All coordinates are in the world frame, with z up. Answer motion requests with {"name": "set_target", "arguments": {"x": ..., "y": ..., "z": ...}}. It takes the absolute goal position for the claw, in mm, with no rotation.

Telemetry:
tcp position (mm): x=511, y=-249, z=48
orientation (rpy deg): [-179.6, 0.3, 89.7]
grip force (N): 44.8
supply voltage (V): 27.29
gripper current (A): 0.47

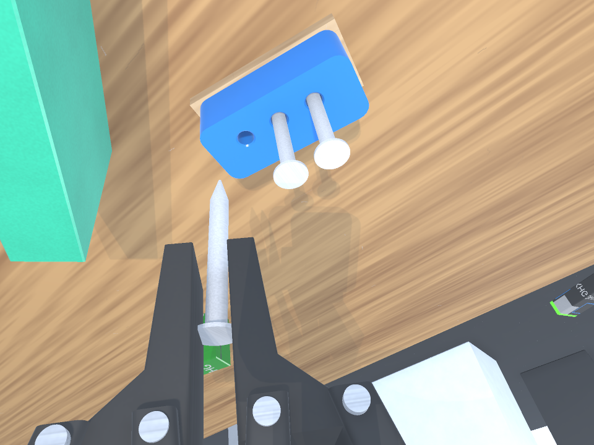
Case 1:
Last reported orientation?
[-179.6, 0.3, 89.7]
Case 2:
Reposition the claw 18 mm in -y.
{"name": "set_target", "arguments": {"x": 511, "y": -267, "z": 48}}
